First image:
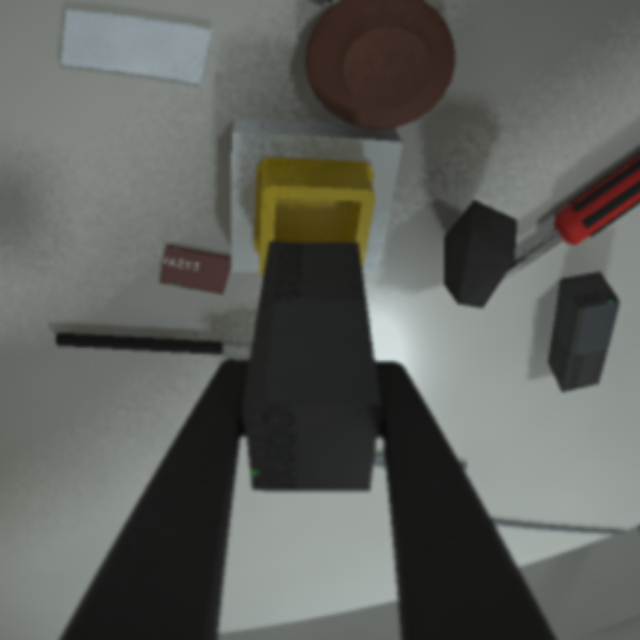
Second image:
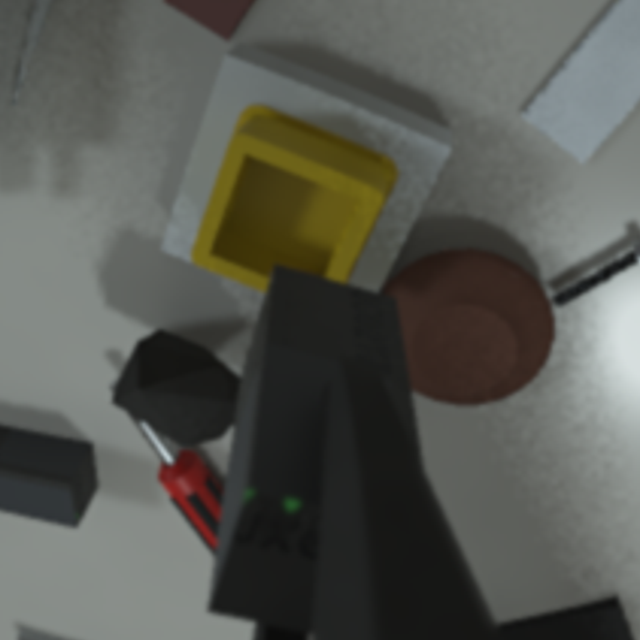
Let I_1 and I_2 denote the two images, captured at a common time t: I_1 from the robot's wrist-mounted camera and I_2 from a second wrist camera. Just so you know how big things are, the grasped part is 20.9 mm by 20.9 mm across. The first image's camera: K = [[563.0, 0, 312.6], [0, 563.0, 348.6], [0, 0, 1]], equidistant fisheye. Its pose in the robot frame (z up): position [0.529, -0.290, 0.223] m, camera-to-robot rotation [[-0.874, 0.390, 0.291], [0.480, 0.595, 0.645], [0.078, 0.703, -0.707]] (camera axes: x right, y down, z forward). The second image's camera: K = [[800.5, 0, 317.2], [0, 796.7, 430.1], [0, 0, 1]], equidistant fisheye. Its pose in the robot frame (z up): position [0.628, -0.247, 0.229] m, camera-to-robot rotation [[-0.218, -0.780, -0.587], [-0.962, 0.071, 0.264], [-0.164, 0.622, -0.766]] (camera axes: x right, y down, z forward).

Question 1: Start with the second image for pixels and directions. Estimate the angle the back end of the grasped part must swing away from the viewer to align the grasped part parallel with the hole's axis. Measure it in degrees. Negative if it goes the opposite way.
+5
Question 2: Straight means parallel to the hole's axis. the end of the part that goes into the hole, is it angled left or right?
left
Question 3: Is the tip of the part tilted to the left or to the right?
The tip is tilted to the left.
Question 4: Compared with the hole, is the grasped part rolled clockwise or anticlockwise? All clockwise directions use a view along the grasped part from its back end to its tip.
anticlockwise
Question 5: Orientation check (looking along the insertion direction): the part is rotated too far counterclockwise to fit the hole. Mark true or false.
True
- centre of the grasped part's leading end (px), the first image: (313, 280)
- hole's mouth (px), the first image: (315, 235)
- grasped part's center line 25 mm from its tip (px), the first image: (312, 341)
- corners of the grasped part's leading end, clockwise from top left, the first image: (268, 241), (358, 242), (354, 317), (271, 316)
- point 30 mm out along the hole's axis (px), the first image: (324, 295)
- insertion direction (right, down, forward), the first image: [-0.08, -0.70, 0.71]
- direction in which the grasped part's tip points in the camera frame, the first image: [0.01, -0.60, 0.80]
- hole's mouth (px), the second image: (282, 228)
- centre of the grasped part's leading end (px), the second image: (317, 333)
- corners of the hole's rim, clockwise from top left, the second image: (245, 153), (361, 201), (316, 298), (209, 254)
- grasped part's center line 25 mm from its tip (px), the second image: (316, 419)
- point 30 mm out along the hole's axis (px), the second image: (249, 294)
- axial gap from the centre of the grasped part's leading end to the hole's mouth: 41.1 mm
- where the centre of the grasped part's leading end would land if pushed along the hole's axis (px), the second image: (349, 233)
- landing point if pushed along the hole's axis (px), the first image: (302, 197)
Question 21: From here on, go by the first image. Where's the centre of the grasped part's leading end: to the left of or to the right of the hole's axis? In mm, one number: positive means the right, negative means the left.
-2.3
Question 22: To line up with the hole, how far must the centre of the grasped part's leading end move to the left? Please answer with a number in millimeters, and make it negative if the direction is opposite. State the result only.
-2.3
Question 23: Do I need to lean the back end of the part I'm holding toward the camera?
No.
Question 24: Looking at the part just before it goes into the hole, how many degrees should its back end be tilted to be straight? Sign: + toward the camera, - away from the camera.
-9°
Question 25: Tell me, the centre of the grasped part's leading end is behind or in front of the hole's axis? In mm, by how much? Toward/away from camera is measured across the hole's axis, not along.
in front, 14.4 mm
